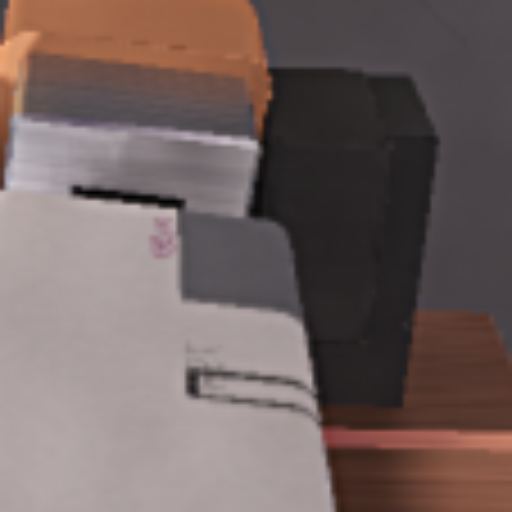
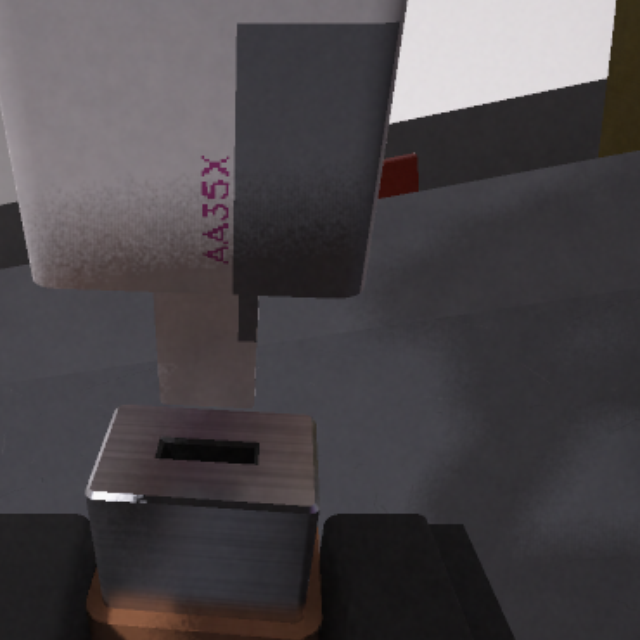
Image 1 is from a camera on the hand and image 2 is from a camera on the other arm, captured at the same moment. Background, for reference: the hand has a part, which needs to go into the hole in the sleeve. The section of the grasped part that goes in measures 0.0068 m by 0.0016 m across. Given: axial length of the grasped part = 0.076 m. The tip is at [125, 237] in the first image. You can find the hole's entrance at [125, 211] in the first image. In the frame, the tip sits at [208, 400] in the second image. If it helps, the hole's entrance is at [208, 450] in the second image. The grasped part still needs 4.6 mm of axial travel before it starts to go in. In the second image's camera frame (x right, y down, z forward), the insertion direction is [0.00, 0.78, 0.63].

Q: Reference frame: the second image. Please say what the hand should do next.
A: It's lined up and straight, so guide it straight in.
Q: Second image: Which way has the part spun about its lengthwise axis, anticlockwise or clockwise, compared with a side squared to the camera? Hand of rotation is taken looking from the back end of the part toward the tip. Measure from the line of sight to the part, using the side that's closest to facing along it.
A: Clockwise
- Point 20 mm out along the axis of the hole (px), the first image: [125, 346]
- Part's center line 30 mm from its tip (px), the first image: [121, 473]
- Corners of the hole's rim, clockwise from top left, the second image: [163, 439], [255, 444], [254, 461], [159, 456]
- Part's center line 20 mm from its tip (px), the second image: [204, 93]
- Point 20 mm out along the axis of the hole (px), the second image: [207, 182]
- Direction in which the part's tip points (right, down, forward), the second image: [0.01, 0.78, 0.63]
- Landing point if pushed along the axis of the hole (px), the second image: [208, 449]
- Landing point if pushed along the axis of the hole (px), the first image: [125, 210]
